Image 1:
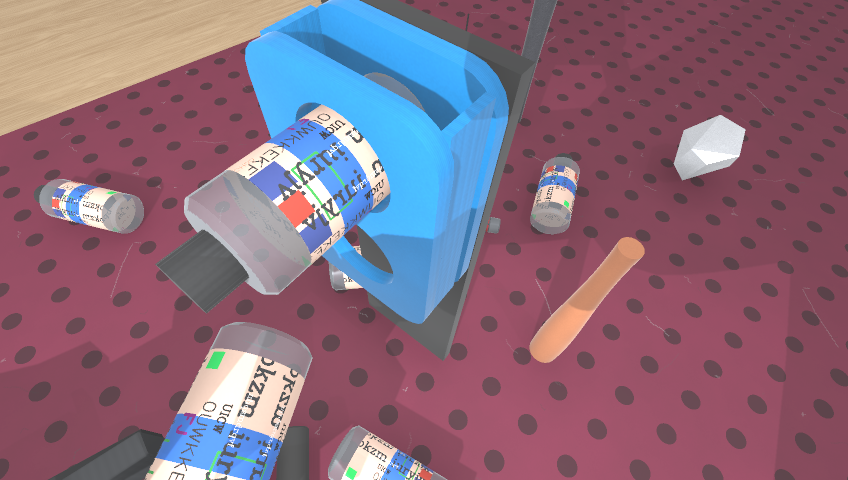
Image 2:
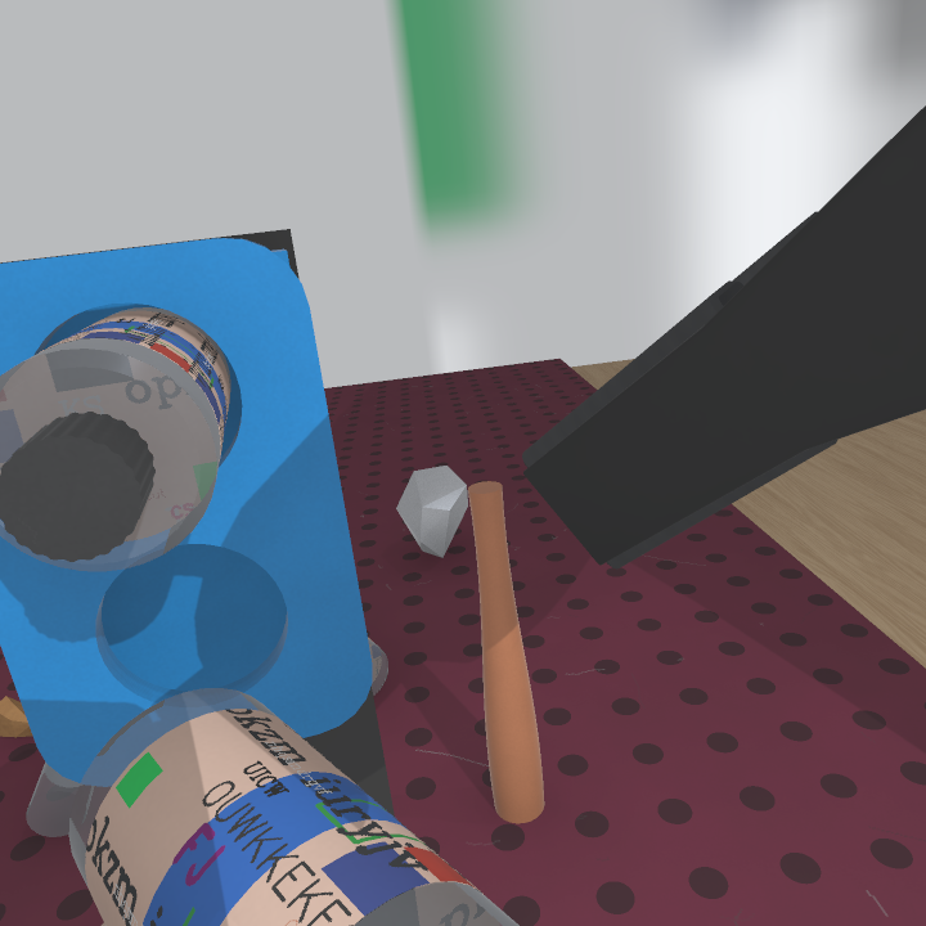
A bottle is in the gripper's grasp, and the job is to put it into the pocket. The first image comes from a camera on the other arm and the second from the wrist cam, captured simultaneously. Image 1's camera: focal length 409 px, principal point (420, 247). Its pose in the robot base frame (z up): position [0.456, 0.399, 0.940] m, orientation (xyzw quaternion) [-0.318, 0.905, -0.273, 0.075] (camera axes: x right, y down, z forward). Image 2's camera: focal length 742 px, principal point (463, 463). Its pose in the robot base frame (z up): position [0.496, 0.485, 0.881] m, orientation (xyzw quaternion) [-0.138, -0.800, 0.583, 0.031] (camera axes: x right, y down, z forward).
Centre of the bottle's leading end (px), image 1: (269, 339)
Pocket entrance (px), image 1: (356, 249)
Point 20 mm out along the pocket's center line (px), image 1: (317, 286)
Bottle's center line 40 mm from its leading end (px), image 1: (211, 476)
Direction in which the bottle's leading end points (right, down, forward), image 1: [0.20, -0.81, 0.55]
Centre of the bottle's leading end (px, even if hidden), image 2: (181, 785)
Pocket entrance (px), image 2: (194, 628)
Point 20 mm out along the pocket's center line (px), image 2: (185, 685)
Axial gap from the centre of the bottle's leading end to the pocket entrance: 43 mm
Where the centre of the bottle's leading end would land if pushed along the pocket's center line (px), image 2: (201, 636)
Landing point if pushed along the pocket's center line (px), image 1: (359, 253)

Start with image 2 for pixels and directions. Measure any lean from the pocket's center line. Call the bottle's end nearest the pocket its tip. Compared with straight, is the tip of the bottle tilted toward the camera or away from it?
The tip is tilted 10° away from the camera.

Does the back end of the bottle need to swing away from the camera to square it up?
Yes

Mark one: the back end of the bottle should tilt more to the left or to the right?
left

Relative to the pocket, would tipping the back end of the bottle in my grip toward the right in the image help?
No

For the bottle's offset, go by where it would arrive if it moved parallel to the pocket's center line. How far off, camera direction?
2 mm too far from the camera.

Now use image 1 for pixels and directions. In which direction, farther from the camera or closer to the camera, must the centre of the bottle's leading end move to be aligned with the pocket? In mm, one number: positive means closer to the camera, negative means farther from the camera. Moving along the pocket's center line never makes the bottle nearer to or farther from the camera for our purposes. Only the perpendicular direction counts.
1

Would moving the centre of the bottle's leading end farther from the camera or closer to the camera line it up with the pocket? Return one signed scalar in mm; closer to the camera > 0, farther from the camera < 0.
1
